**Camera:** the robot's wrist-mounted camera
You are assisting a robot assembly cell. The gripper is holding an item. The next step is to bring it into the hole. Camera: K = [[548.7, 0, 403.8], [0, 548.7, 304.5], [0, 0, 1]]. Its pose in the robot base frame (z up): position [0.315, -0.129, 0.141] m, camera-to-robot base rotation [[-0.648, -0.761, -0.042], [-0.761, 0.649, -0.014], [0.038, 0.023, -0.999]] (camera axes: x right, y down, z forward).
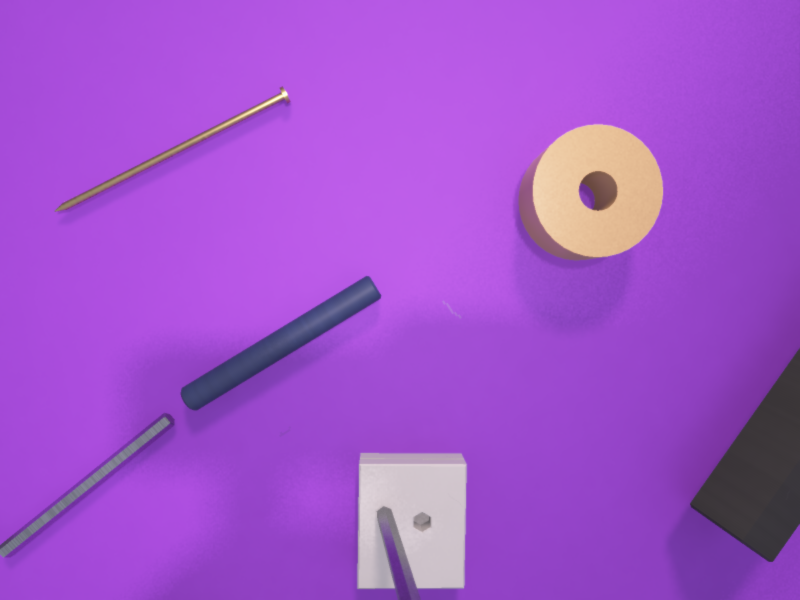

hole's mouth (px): (422,522)
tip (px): (384,513)
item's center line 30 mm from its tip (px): (404,583)
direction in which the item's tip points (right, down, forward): [-0.16, -0.06, 0.99]
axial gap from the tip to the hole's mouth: 0.001 m
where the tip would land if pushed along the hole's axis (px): (384,511)
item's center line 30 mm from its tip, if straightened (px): (384,579)
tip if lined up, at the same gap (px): (422,524)
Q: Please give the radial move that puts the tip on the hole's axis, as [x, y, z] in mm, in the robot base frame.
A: [-8.1, -5.2, 0.0]
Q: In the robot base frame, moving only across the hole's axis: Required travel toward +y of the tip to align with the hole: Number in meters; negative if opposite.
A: -0.005
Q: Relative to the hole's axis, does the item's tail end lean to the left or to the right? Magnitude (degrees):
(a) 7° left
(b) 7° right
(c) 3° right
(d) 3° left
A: b
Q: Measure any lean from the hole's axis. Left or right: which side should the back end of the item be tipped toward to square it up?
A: Left
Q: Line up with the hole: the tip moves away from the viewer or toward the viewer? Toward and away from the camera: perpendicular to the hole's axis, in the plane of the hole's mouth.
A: away
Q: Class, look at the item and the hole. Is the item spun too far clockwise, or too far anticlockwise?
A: anticlockwise
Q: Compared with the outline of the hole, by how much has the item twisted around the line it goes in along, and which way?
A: Anticlockwise, 6°.
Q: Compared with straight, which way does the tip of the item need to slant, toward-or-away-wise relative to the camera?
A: Away from the camera
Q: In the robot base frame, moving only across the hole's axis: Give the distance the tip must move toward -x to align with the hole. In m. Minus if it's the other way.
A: 0.008
